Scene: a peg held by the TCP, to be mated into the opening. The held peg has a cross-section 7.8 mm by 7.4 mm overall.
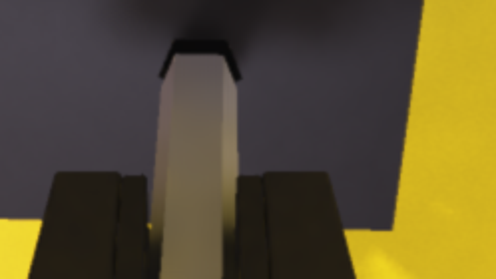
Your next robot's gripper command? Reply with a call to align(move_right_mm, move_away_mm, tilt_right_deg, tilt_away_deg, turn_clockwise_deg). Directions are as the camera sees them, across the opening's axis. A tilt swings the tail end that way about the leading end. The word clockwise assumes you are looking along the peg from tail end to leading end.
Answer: align(0.1, 0.3, 0, 0, 0)
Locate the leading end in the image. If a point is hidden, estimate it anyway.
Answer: [199, 79]
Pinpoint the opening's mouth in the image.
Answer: [200, 67]
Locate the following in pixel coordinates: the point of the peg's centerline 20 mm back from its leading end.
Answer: [192, 261]
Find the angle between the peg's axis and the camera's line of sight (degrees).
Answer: 46 deg
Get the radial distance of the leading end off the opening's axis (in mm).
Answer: 0.3 mm
